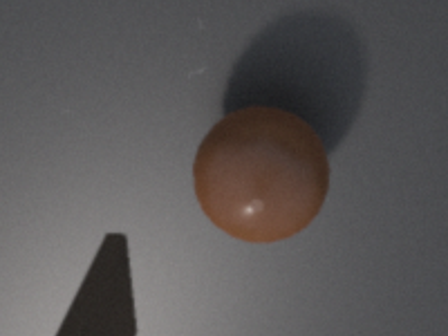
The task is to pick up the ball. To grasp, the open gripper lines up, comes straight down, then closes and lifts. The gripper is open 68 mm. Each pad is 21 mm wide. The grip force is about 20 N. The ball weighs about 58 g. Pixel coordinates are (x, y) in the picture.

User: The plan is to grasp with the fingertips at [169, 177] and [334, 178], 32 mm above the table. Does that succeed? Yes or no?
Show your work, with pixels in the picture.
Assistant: Way in: clear.
The fingers overlap it by 24 mm from their tips.
Width at the pads: 55 mm
Once gripped, the pads press on it about 10° from head-on.
Weight: about 58 g
Center of mass: [261, 175], 1 mm horizontally from the middle of where it's gripped
The pads can hold that.
Answer: Yes
